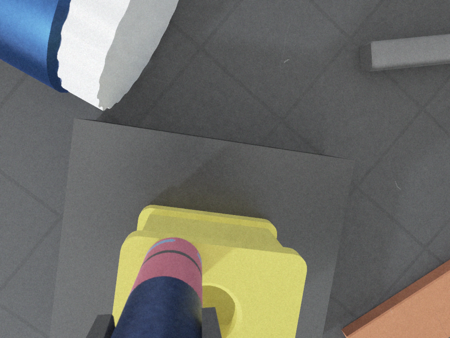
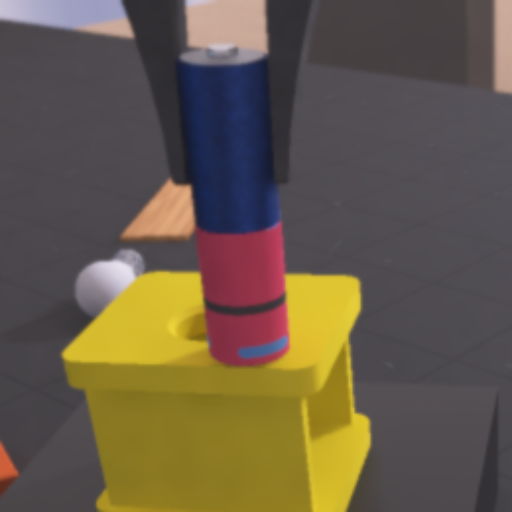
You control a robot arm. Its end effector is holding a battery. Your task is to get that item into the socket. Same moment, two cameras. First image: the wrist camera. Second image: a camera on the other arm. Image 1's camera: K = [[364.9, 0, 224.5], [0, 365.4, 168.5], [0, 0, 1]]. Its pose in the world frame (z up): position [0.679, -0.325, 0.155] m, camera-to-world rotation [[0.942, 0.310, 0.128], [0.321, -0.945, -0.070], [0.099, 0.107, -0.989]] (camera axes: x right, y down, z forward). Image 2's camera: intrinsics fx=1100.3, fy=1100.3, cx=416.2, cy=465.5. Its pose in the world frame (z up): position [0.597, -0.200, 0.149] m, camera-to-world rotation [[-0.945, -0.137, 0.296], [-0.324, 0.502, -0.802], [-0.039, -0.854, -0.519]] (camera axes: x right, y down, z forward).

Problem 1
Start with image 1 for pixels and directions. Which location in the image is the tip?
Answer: [173, 264]
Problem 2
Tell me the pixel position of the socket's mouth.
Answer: [205, 318]
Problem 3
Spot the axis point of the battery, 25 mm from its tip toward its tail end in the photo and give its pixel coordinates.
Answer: [163, 316]
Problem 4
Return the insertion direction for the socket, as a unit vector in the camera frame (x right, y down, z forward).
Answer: [-0.10, -0.11, 0.99]
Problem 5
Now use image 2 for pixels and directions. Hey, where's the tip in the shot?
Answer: [249, 350]
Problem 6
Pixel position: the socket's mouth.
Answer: [218, 320]
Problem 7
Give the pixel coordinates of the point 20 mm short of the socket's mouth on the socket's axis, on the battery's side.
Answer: [203, 218]
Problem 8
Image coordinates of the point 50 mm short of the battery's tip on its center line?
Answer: [222, 55]
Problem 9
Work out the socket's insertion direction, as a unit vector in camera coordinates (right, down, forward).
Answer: [0.04, 0.85, 0.52]
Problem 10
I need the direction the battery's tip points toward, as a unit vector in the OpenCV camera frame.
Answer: [0.01, 0.86, 0.51]
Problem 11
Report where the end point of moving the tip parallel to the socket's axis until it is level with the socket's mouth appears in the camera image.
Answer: [250, 352]
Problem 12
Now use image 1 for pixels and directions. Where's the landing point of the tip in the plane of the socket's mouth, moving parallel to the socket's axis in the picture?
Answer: [173, 264]
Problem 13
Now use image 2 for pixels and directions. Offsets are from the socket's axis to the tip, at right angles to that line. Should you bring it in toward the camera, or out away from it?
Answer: Out away from it
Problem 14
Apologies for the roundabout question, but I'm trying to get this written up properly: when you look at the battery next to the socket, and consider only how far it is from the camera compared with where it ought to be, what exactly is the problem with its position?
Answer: It's too close to the camera
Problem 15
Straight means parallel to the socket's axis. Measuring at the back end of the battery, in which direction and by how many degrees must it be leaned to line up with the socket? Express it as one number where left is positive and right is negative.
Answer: +2°
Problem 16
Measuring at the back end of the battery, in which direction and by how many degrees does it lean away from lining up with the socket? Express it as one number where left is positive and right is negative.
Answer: -2°
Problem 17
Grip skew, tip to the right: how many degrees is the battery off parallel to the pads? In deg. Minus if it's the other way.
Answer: 0
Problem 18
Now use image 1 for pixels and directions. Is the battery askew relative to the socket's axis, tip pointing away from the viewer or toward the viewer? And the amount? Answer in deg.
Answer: 0°
